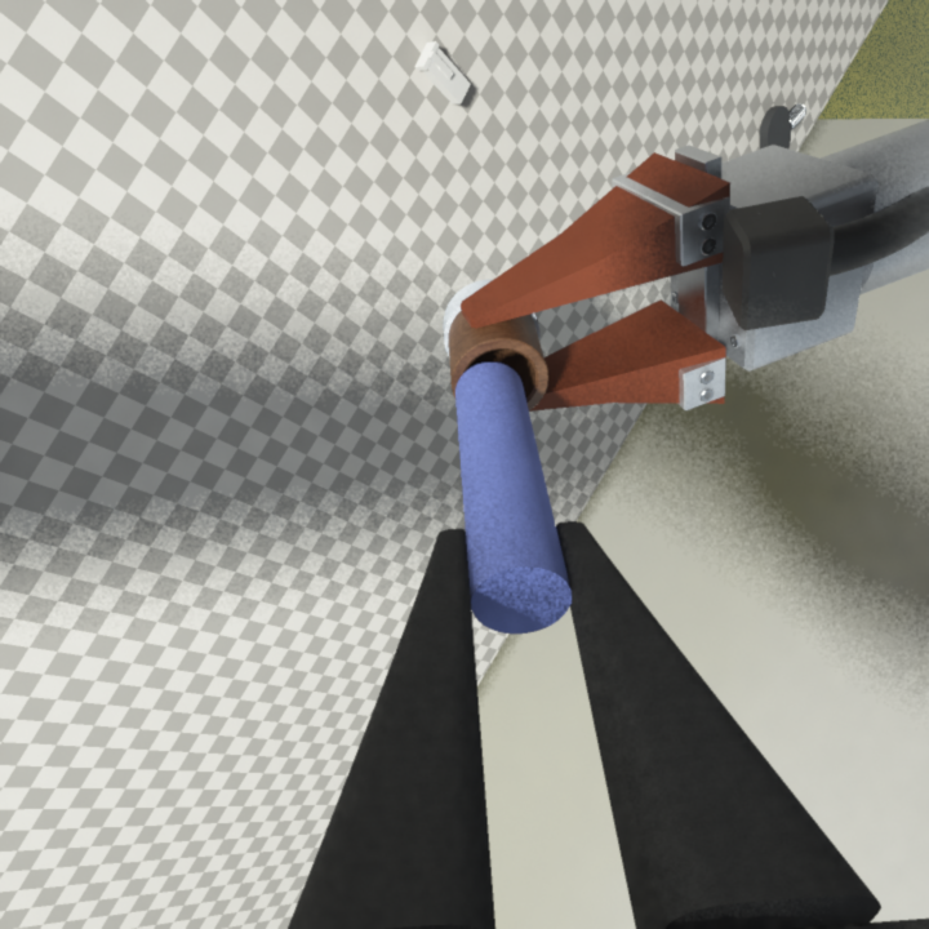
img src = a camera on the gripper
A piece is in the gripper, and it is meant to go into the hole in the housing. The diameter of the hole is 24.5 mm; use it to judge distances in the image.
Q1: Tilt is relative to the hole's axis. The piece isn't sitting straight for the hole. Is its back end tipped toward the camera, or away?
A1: Toward
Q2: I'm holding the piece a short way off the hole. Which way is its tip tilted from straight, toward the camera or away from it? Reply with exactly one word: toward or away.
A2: away
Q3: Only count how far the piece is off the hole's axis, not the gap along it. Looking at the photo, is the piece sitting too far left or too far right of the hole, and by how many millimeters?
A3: Too far left, 4 mm
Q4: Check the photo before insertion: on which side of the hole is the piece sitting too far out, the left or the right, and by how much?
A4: The left, 4 mm
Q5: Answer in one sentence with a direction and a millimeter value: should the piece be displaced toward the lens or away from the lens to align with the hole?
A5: It should be displaced 3 mm toward the lens.
